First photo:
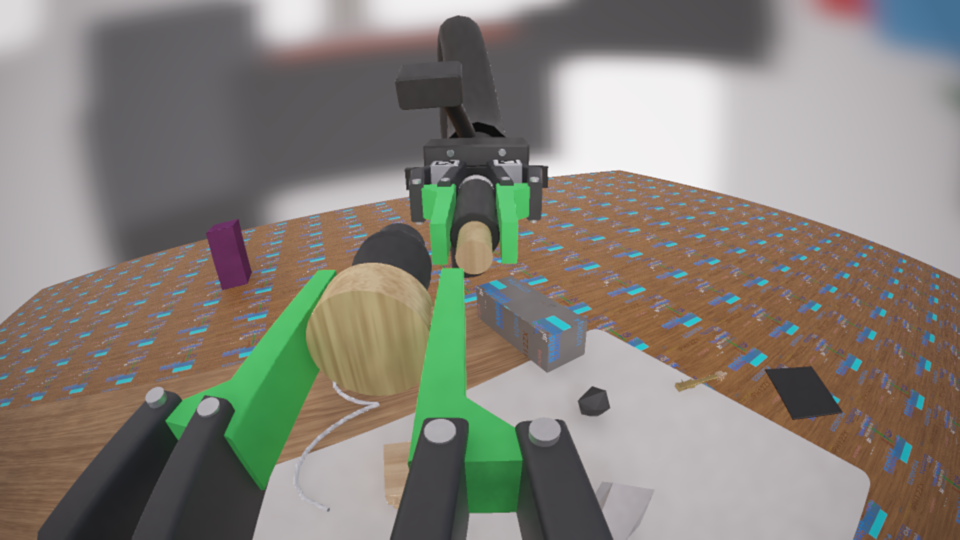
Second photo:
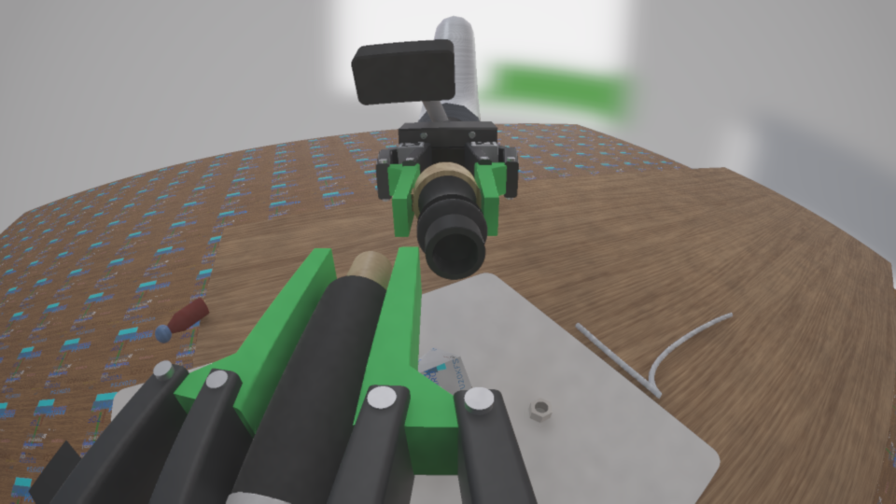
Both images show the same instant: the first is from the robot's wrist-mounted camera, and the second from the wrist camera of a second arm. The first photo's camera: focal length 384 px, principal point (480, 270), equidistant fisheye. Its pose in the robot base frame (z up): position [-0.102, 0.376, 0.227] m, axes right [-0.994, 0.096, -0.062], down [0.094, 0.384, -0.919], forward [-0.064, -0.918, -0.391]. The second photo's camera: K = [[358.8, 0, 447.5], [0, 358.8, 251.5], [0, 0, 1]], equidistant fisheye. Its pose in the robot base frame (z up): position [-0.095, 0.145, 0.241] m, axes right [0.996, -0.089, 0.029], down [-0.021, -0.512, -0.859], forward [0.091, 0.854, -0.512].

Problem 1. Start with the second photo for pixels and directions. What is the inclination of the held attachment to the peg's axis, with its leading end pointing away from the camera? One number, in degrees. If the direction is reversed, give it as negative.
0
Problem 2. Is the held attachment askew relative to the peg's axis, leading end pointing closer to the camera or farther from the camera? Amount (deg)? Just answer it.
0 degrees
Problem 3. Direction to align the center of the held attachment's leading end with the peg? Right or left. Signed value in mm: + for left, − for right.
25.7
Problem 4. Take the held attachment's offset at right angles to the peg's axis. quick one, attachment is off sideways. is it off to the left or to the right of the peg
to the right
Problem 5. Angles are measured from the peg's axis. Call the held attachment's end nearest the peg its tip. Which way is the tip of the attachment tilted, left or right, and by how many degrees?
Right, 4 degrees
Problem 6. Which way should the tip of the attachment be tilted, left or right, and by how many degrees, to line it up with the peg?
Left, 4 degrees
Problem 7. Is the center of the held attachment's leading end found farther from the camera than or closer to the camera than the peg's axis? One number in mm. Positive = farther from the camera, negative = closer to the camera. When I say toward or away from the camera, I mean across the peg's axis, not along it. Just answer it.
-11.0
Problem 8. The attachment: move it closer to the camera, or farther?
Farther
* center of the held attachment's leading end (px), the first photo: (399, 247)
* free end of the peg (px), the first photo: (474, 257)
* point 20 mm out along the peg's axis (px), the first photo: (473, 283)
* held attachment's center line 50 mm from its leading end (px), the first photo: (375, 322)
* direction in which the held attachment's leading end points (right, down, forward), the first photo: [-0.07, -0.43, 0.90]
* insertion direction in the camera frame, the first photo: [0.00, -0.45, 0.89]
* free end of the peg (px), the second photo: (372, 269)
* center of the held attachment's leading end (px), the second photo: (455, 254)
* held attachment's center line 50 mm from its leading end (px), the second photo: (447, 201)
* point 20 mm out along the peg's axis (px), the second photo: (382, 243)
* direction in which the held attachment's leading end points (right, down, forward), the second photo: [0.06, 0.47, -0.88]
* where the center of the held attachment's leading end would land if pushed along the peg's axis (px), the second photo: (455, 255)
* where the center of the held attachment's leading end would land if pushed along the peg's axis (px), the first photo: (399, 247)
